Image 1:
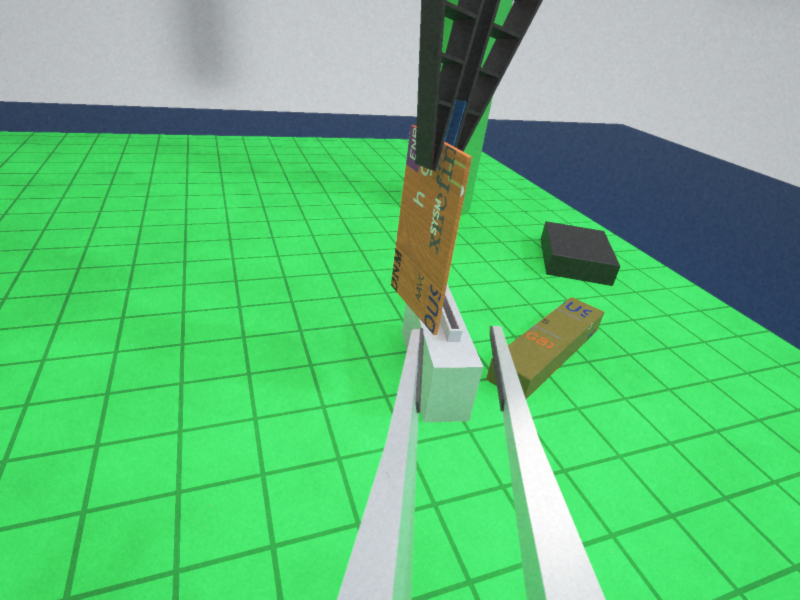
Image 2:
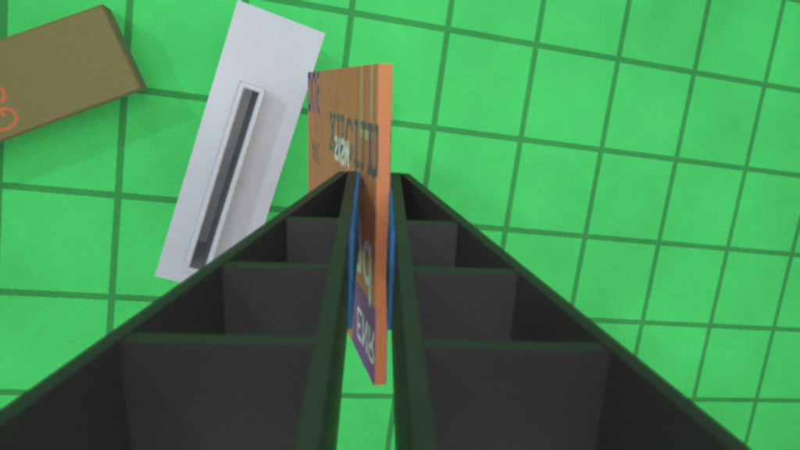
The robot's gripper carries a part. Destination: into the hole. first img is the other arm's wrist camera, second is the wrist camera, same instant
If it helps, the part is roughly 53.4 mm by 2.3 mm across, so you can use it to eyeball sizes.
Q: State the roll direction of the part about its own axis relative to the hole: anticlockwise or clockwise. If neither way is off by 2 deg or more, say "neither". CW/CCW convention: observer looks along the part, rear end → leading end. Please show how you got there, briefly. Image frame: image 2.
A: Across its leading end, its midline runs from (311, 72) to (312, 251)
Matched to the hole, that would run from (340, 77) to (284, 248)
So it's rolled about 18° anticlockwise
Answer: anticlockwise
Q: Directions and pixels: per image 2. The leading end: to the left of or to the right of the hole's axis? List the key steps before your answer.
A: Leading end at (311, 164), hole at (223, 181)
Gap along the axis ≈ 3.3 mm
Pushed straight in, it lands at (310, 163)
Its miss has a component of 87.3 px to the right
Scale that way ≈ 3.42 px/mm
Offset = 87.3 / 3.42 = 25.5 mm
Answer: right
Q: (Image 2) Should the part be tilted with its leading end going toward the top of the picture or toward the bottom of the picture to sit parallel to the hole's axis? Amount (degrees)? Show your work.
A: Leading end at (311, 164)
50 mm back along its center line: (338, 190)
If it were straight, that would be at (341, 191)
The difference has a component of 0.7 px toward the top of the picture
At about 4.37 px/mm, that's 0.7 / 4.37 = 0.2 mm
Its rear end leans asin(0.2 / 50) = 0° that way
Answer: 0 deg
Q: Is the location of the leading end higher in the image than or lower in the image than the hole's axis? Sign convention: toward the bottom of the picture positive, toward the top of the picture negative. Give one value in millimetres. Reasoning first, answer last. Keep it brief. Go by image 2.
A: Leading end at (311, 164), hole at (223, 181)
Gap along the axis ≈ 3.3 mm
Pushed straight in, it lands at (310, 163)
Its miss has a component of 15.1 px toward the top of the picture
Scale that way ≈ 3.34 px/mm
Offset = 15.1 / 3.34 = 4.5 mm
Answer: -4.5
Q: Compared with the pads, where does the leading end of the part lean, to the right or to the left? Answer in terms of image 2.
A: left
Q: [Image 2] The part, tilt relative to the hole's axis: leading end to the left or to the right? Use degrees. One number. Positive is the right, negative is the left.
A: 1
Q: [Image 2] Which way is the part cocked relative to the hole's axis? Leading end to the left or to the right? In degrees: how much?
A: 1 deg right
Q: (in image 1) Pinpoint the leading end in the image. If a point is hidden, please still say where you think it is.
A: (412, 308)
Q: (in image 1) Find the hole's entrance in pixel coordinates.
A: (444, 301)
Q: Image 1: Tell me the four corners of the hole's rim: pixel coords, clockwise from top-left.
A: (432, 278), (438, 278), (459, 328), (451, 328)
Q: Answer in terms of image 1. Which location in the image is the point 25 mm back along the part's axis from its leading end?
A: (418, 270)
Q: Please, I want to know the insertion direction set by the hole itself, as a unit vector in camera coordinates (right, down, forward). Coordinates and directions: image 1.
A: [-0.11, 0.84, 0.53]
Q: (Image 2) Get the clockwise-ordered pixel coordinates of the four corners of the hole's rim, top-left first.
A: (244, 87), (259, 92), (204, 271), (189, 267)
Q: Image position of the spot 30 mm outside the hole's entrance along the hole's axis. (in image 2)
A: (224, 198)
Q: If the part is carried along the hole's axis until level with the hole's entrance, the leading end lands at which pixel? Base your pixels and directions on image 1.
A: (411, 313)
